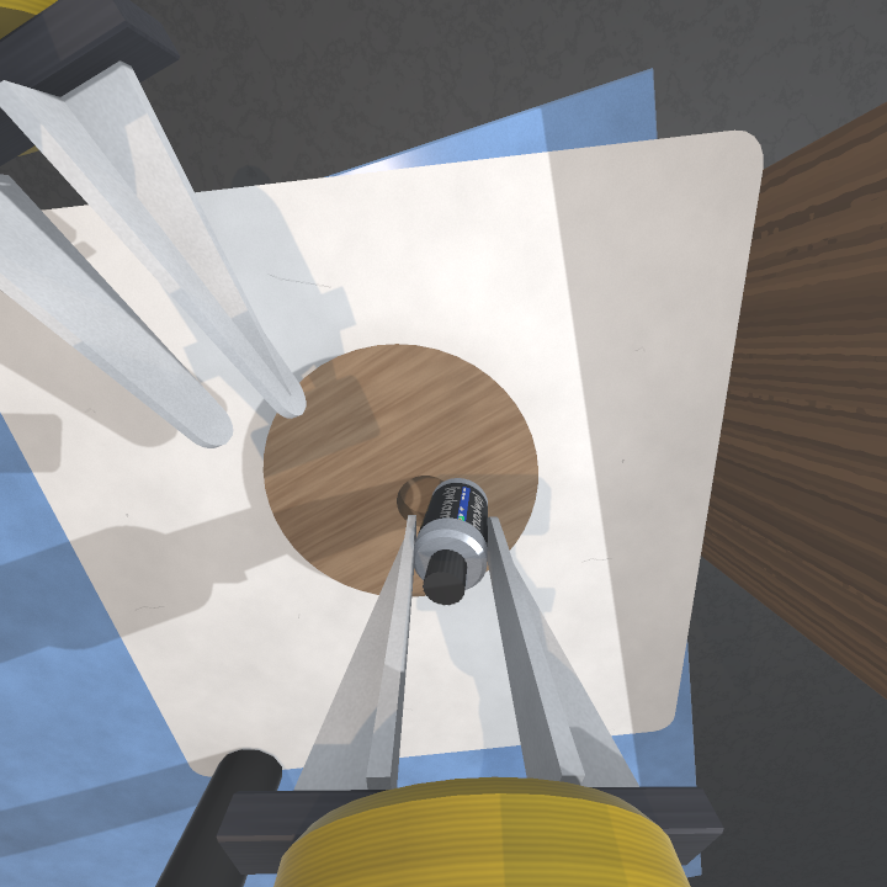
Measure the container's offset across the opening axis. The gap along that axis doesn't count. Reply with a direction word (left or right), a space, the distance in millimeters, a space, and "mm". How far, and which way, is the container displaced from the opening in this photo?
right 18.9 mm
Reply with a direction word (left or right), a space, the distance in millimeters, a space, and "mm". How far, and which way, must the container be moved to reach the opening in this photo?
left 18.9 mm
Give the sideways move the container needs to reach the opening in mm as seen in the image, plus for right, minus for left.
-18.9 mm
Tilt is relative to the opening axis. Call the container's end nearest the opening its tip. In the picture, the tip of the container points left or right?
right
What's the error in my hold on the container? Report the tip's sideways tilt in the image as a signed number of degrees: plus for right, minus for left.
10°
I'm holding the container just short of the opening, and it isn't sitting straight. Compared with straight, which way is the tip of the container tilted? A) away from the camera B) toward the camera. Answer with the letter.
B
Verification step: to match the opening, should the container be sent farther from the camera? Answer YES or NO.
YES
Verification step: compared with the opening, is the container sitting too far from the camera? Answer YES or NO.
NO
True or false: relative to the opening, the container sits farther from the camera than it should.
False
